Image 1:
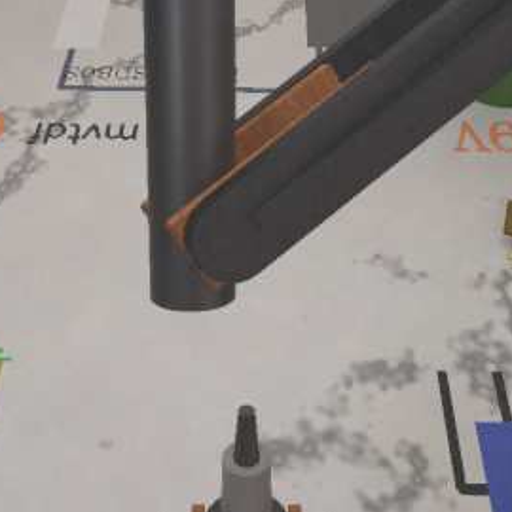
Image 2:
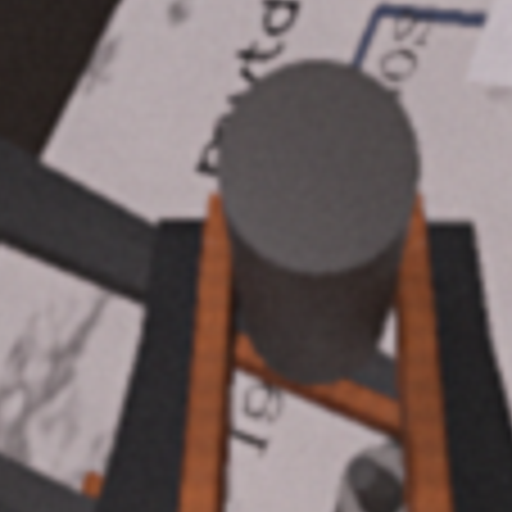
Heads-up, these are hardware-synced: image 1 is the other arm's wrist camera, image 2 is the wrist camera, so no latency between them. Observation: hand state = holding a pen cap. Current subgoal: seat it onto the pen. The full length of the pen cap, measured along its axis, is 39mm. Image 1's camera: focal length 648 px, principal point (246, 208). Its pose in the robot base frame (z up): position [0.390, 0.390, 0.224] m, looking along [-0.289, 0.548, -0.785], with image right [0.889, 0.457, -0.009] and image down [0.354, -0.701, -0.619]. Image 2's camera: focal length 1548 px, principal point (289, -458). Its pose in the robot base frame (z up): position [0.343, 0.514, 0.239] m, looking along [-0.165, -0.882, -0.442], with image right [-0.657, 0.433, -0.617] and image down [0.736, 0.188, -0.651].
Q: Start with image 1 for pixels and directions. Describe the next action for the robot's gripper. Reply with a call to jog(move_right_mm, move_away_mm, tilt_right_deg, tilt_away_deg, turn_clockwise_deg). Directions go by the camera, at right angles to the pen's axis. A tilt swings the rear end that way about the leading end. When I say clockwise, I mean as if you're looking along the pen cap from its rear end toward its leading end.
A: jog(7.0, 1.9, -1, -13, 0)
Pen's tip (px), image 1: (246, 410)
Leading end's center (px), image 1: (193, 298)
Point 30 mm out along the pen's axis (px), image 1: (246, 223)
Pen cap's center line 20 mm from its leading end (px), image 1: (191, 144)
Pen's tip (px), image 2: (360, 472)
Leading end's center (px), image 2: (315, 302)
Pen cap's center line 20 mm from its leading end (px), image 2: (316, 240)
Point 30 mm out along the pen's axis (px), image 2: (274, 377)
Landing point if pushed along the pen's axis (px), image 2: (366, 372)
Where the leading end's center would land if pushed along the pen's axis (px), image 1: (197, 421)
